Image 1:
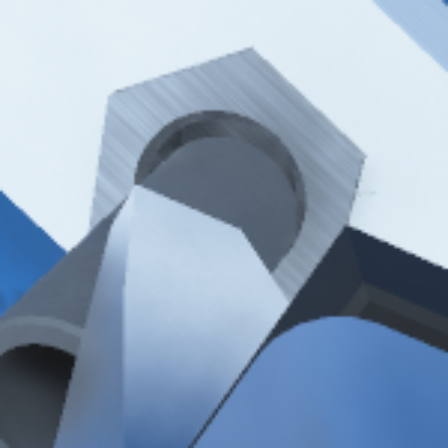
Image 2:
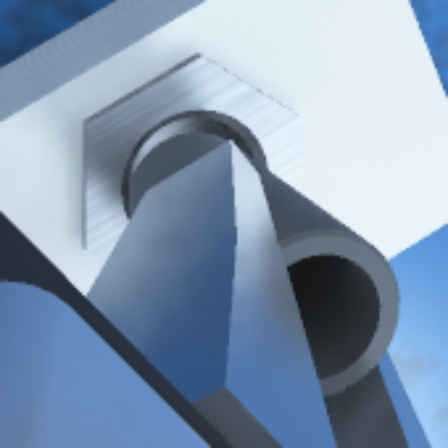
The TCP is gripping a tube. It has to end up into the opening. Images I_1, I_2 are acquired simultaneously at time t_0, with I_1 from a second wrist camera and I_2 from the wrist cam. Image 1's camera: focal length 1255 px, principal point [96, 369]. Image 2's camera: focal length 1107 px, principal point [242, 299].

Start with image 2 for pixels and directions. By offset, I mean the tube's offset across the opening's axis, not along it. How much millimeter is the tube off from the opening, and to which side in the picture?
1.2 mm to the left
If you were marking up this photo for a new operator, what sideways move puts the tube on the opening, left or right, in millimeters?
Right, 1.2 mm
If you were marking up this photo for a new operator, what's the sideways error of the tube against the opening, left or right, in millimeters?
Left, 1.2 mm
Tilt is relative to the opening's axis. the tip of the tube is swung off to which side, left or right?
right
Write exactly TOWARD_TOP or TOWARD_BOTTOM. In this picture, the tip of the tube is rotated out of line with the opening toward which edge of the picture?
TOWARD_BOTTOM
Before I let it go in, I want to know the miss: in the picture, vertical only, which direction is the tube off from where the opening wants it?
Down
